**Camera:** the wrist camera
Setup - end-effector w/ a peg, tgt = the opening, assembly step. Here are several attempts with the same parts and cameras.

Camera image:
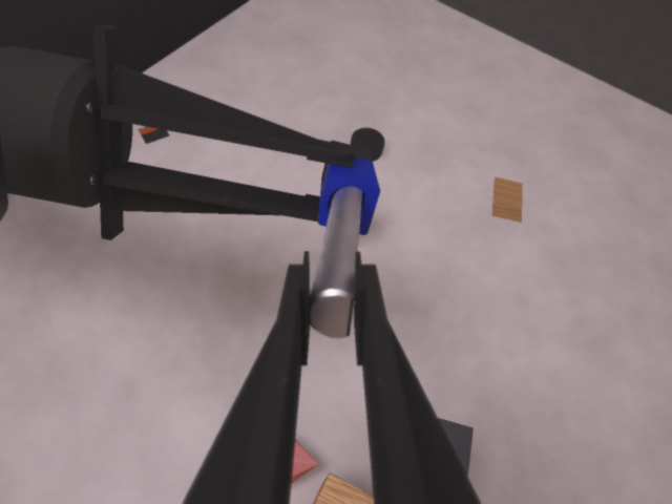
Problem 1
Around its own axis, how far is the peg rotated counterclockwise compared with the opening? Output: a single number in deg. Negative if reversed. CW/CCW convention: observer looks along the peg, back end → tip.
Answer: 8.8
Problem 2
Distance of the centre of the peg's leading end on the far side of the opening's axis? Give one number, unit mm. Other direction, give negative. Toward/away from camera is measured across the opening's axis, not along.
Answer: -2
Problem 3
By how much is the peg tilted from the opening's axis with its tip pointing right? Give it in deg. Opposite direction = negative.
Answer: 4.3
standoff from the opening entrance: 1 mm

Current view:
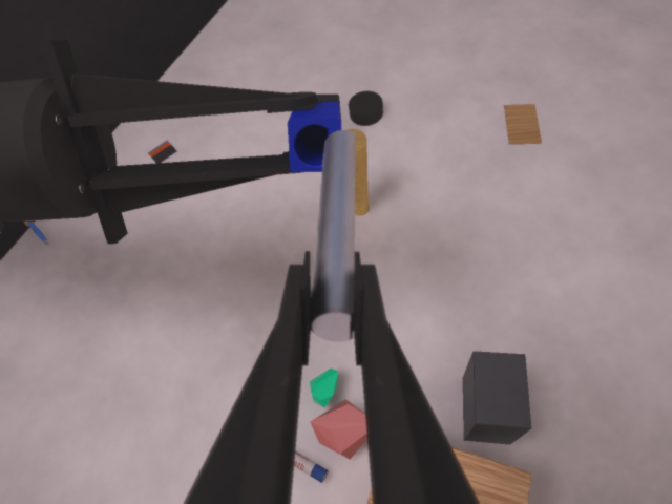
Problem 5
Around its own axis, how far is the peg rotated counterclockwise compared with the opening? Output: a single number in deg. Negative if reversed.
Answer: -1.4
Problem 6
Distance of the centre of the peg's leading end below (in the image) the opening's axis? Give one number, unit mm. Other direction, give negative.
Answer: -4
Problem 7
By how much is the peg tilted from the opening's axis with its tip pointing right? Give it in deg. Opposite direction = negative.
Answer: 2.3
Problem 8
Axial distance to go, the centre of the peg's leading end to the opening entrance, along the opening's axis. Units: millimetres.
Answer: Hard to tell when looking along the axis: roughly 7 to 30 mm. A look from the side would settle it.

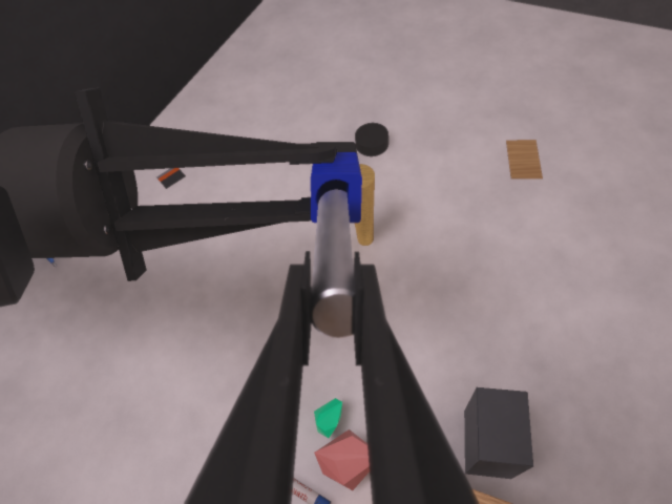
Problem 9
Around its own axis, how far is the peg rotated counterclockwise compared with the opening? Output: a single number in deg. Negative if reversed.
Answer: 0.0
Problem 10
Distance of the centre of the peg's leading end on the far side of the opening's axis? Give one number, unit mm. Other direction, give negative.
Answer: 0
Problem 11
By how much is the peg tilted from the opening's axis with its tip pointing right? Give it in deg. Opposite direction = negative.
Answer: 0.0
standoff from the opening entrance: 10 mm

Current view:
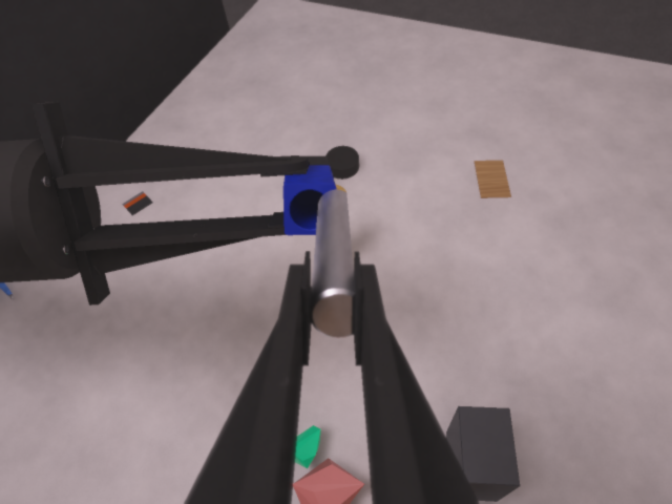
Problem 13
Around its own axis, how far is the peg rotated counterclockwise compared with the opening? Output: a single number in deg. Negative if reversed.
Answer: 0.0
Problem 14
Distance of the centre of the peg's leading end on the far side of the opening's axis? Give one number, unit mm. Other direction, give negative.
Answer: 0
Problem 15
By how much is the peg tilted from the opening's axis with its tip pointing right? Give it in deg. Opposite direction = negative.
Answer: 4.1
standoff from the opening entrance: 2 mm

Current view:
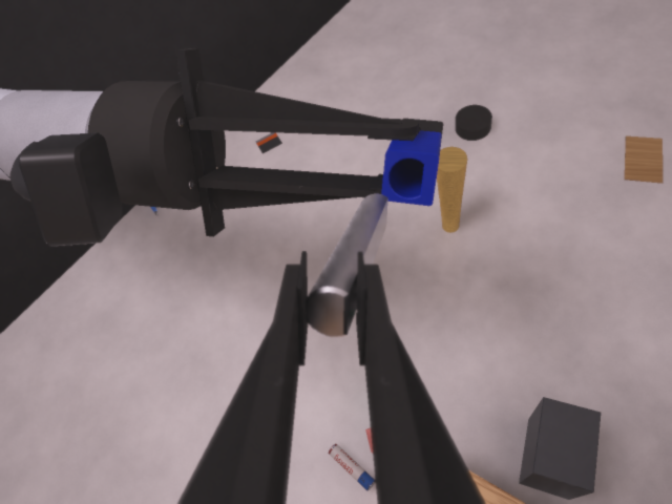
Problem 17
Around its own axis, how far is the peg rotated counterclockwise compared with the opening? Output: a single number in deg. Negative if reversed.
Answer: 2.3
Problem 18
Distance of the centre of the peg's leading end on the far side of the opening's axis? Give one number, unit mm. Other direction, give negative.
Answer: 14
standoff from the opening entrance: 11 mm

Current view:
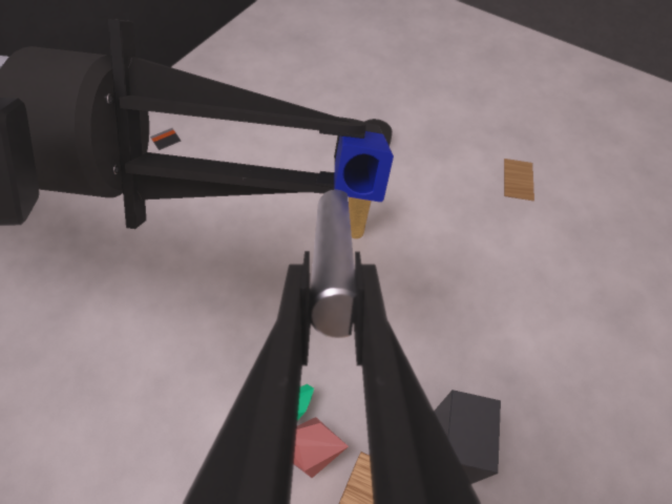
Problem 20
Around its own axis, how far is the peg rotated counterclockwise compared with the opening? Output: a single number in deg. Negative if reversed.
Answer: 4.4
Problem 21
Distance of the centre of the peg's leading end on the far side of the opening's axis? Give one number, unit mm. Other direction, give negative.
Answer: 9
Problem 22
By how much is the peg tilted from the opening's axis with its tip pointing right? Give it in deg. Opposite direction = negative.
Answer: 0.0
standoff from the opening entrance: 12 mm
